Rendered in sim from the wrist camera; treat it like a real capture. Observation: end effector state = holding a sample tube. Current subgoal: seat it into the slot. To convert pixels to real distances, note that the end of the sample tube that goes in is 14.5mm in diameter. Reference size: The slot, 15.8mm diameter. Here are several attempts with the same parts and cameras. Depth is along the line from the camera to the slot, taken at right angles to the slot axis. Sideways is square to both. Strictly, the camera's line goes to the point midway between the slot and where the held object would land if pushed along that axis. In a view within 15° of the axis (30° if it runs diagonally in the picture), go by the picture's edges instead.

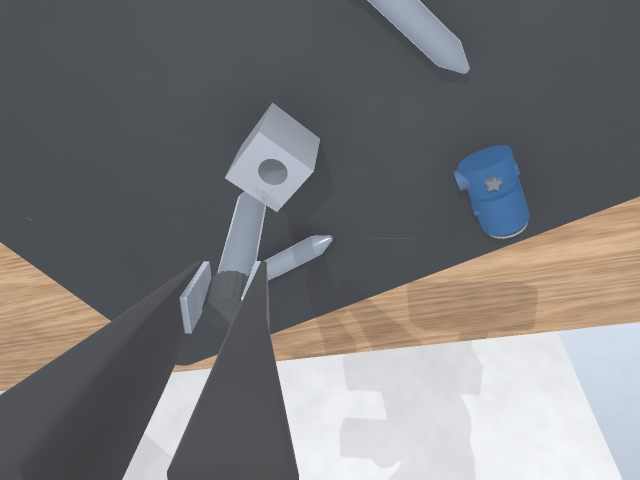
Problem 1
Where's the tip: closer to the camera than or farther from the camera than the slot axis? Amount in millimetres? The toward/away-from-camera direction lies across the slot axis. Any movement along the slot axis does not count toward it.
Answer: farther, 8.5 mm
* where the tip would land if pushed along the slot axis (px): [258, 180]
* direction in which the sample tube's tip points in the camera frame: [0.00, -0.64, 0.76]

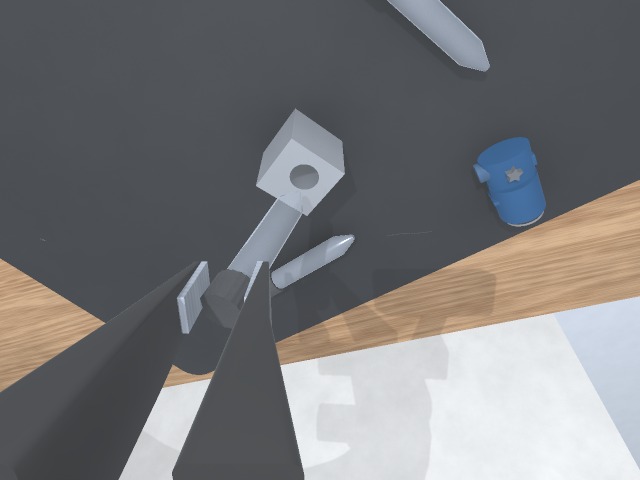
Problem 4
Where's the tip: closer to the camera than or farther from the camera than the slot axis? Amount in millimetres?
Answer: farther, 2.7 mm
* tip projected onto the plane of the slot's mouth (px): [299, 181]
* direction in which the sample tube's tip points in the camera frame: [0.30, -0.61, 0.74]

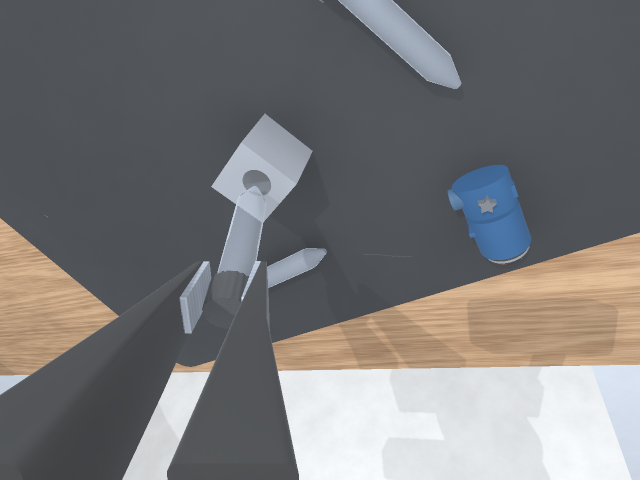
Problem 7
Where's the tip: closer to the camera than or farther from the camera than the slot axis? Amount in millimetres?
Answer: farther, 1.6 mm
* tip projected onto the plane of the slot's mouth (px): [256, 186]
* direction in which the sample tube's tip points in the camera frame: [0.00, -0.64, 0.76]

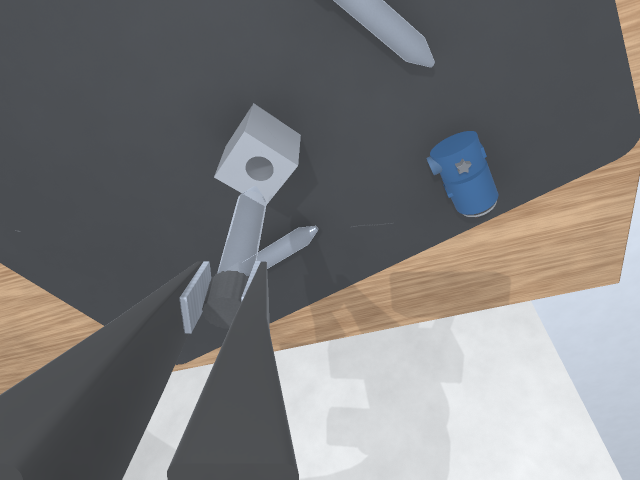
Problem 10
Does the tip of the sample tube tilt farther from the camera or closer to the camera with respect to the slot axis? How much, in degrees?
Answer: 0°
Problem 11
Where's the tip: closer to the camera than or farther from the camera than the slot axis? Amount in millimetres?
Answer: 0.0 mm
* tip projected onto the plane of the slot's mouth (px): [259, 168]
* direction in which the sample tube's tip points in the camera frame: [0.00, -0.64, 0.76]

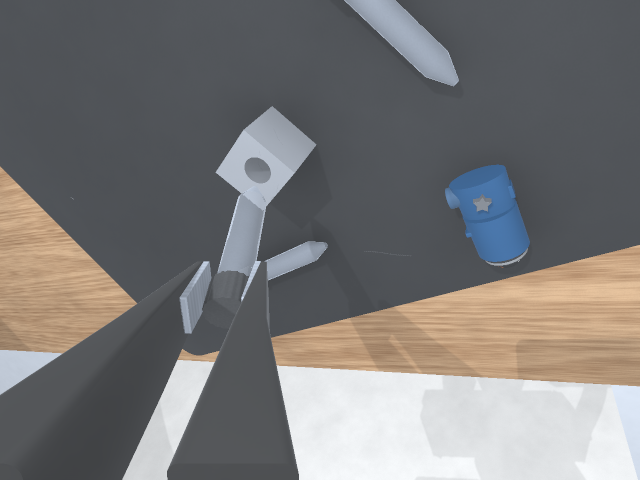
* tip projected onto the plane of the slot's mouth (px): [265, 176]
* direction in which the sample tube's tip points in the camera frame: [0.00, -0.64, 0.76]

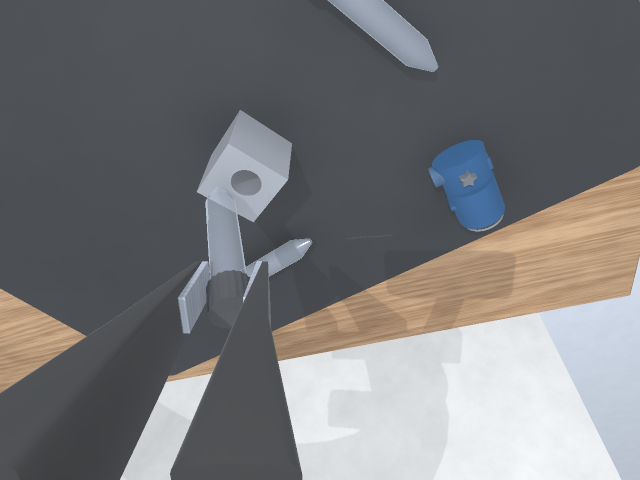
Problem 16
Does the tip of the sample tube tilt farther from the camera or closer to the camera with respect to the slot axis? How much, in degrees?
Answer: farther, 5°
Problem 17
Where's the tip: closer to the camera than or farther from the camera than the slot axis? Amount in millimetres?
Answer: farther, 8.1 mm
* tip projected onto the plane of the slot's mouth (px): [219, 188]
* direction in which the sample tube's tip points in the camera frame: [-0.24, -0.64, 0.73]

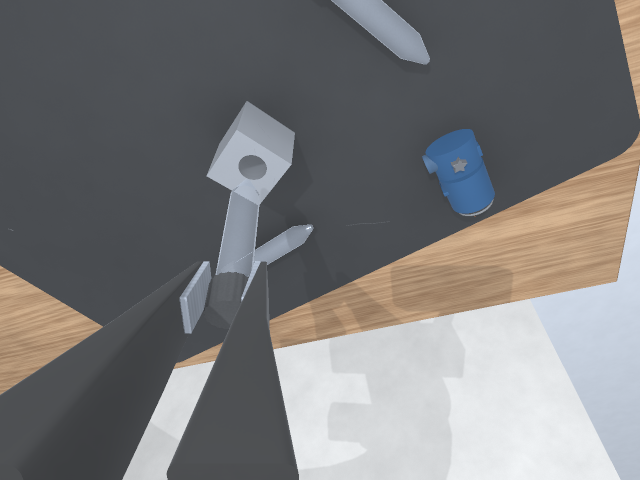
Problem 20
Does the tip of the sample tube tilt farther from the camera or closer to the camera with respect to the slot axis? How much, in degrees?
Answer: closer, 2°
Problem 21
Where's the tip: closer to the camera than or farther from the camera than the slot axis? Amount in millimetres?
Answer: closer, 2.5 mm
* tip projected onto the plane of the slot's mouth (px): [252, 163]
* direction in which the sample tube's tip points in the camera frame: [-0.04, -0.69, 0.72]

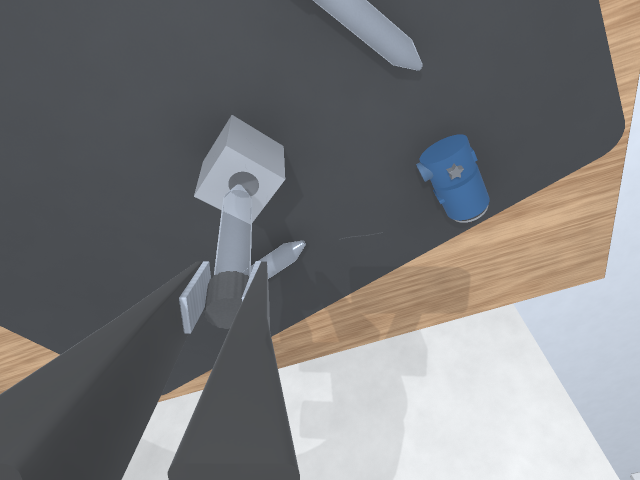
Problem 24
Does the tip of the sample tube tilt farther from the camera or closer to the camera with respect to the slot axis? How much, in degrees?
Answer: closer, 2°
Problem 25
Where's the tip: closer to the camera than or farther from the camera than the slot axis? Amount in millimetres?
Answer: farther, 1.6 mm
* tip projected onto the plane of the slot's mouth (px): [238, 187]
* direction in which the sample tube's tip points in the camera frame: [-0.11, -0.66, 0.75]
